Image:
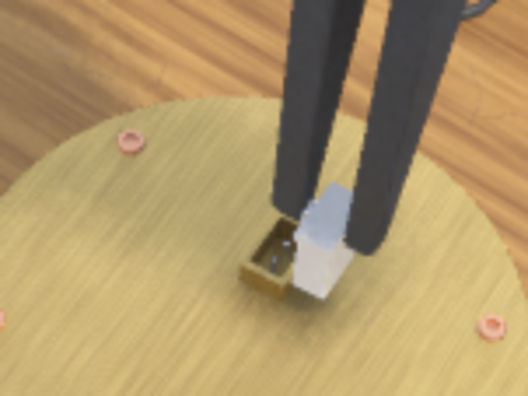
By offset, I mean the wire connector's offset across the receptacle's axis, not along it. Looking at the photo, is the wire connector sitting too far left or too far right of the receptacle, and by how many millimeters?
Too far right, 8 mm

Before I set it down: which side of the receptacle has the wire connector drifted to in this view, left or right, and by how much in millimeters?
Right, 8 millimeters

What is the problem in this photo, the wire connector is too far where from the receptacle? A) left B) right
B

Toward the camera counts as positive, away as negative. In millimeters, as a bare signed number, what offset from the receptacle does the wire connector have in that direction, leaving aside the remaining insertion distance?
4

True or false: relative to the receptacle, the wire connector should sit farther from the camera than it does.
True

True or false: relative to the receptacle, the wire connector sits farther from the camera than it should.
False
